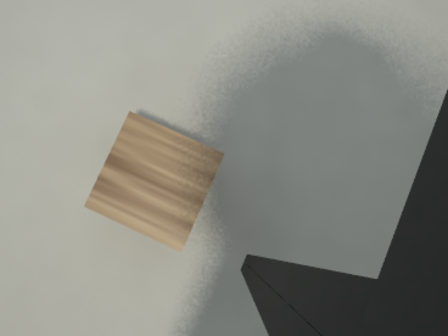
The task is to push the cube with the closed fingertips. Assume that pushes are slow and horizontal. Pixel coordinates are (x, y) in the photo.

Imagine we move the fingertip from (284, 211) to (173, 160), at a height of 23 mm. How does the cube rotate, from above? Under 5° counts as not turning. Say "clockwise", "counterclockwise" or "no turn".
counterclockwise
